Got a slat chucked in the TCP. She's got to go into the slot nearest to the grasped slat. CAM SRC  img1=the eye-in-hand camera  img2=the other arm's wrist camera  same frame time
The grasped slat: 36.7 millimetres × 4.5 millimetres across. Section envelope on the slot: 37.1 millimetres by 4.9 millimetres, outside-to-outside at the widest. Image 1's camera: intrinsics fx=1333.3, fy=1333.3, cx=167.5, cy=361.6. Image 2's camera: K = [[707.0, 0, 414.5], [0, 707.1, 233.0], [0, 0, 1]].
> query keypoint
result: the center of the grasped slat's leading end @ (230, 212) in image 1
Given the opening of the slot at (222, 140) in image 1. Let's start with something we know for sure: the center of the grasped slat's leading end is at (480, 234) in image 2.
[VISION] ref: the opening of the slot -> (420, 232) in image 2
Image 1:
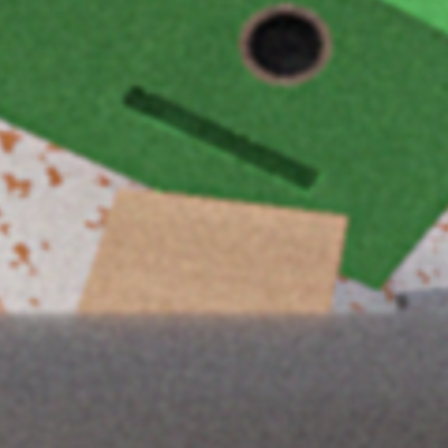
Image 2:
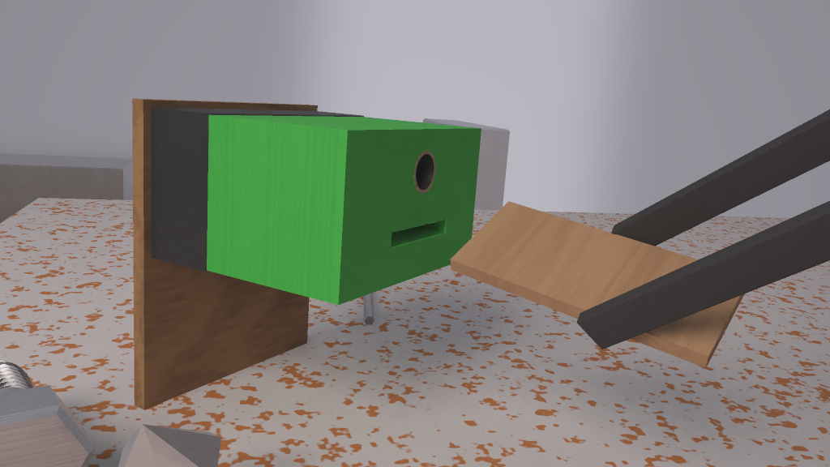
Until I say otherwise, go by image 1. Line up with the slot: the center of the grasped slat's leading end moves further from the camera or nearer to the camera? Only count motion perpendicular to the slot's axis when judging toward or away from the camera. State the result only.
Further
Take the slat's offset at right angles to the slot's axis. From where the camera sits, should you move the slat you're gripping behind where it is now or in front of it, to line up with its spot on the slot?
Behind
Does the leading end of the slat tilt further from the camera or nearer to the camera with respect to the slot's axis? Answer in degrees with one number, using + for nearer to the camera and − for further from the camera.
5
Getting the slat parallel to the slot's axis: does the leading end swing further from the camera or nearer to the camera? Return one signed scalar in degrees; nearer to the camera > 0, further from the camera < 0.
-5
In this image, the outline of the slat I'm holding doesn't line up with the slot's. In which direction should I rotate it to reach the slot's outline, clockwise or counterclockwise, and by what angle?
Clockwise, 27°.
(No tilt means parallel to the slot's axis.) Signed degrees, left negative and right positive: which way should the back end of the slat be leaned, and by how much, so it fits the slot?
+7°
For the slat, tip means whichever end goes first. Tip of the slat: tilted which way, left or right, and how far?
7° to the right
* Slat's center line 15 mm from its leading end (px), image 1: (213, 278)
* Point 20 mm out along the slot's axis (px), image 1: (215, 212)
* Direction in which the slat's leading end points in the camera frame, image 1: [0.20, -0.75, 0.63]
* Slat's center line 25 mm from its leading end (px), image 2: (547, 257)
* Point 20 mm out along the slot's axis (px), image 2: (471, 242)
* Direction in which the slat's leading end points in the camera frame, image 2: [-0.80, -0.29, 0.52]
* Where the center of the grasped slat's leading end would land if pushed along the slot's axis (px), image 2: (422, 223)
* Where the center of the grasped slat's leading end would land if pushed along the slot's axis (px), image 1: (236, 129)
